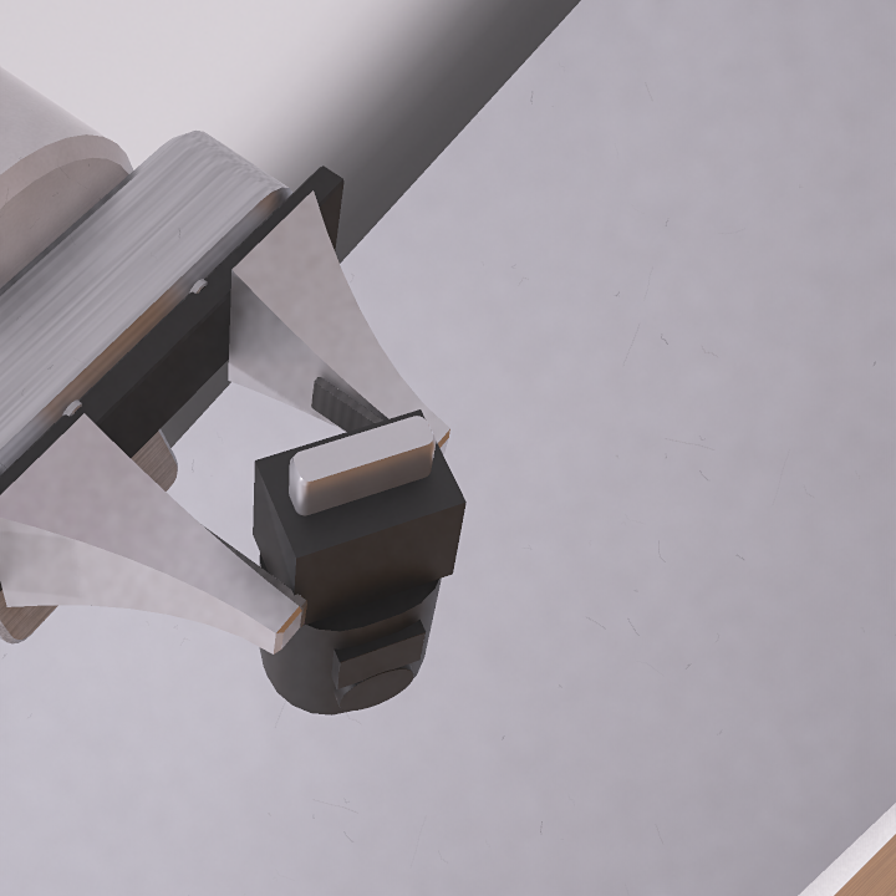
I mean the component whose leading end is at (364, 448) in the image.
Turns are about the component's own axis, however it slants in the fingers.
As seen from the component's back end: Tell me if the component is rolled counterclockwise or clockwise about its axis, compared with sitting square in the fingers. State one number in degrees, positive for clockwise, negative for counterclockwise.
-32
